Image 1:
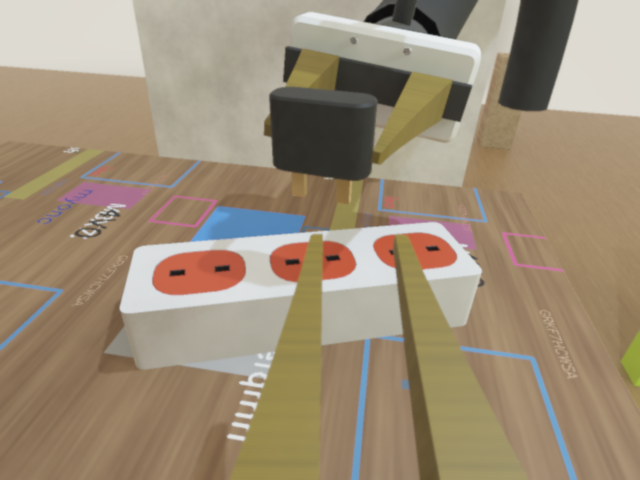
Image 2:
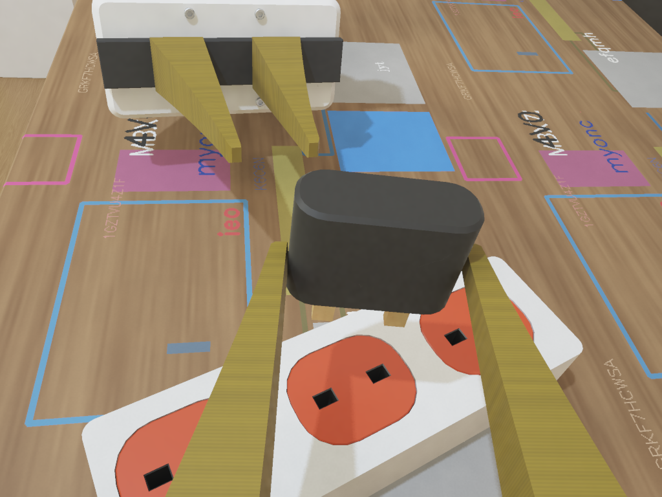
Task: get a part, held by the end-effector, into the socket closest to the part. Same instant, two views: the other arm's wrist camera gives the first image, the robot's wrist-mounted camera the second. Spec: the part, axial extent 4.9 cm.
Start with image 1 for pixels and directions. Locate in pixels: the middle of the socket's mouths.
(312, 259)
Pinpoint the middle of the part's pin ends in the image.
(321, 198)
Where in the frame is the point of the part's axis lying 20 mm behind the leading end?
(321, 159)
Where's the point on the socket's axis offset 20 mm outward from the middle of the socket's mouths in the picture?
(314, 227)
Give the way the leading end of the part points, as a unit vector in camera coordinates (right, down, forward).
[-0.01, 0.83, 0.56]
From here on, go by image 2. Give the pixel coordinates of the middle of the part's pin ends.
(357, 319)
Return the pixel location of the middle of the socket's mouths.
(352, 385)
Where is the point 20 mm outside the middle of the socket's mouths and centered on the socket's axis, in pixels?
(360, 356)
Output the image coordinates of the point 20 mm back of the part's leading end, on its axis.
(369, 276)
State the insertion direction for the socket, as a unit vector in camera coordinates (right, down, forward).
[-0.10, 0.66, 0.74]
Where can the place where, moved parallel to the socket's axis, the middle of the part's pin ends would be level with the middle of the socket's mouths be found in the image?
(342, 379)
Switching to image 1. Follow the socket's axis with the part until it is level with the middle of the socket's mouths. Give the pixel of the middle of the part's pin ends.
(318, 263)
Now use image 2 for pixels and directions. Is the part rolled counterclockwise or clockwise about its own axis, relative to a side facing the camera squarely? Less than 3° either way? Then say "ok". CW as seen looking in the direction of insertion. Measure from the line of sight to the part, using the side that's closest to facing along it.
counterclockwise
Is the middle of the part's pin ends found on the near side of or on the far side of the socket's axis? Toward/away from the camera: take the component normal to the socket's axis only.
far side
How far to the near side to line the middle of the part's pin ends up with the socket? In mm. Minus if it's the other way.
1.1
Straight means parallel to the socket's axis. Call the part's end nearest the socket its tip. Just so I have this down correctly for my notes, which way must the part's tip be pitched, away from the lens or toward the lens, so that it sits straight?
Away
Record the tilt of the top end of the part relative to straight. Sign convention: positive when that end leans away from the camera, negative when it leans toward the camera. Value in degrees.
2°
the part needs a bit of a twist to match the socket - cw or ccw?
ccw
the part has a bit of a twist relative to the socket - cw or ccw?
cw
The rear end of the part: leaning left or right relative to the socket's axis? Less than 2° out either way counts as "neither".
neither
